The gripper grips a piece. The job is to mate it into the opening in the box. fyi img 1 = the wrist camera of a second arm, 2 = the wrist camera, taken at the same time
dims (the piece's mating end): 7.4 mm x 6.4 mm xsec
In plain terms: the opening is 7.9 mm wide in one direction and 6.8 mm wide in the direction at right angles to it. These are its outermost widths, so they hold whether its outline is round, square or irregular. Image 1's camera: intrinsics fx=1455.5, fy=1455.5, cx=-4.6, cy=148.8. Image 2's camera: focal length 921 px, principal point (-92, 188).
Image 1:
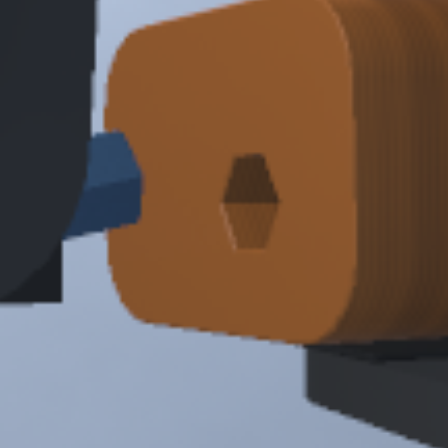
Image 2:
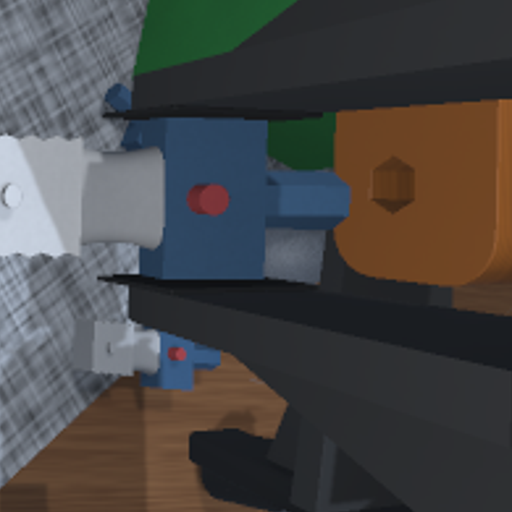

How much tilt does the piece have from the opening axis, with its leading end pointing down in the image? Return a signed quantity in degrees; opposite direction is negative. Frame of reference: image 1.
-11
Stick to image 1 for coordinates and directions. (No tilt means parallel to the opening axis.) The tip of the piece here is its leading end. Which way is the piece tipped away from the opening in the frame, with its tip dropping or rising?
rising
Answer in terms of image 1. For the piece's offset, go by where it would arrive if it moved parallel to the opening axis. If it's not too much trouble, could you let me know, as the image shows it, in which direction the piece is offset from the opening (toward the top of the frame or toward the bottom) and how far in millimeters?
Toward the top of the frame, 2.0 mm
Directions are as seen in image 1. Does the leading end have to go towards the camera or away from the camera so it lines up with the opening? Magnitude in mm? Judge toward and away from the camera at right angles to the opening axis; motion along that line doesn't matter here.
2.2 mm away
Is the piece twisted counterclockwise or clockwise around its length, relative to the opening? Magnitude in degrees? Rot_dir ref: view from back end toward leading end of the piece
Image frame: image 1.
0°
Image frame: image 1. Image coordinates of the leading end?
(119, 176)
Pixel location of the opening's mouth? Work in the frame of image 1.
(248, 203)
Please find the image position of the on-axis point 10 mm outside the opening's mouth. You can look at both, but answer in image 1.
(127, 205)
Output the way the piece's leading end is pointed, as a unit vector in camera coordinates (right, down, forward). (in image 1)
[0.91, -0.19, 0.38]
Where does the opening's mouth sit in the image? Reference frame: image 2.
(391, 184)
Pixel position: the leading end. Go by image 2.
(334, 200)
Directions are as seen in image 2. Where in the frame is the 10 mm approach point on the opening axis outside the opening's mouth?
(333, 183)
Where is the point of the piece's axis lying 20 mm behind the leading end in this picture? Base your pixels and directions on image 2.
(188, 198)
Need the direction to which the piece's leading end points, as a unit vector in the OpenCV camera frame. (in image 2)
[0.99, 0.02, 0.16]
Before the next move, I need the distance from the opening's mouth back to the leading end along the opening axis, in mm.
11.7
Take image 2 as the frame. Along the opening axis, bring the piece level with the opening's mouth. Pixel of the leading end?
(403, 201)
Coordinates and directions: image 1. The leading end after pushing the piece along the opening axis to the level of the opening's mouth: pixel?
(264, 175)
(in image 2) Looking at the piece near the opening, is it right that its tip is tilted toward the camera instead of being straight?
Yes
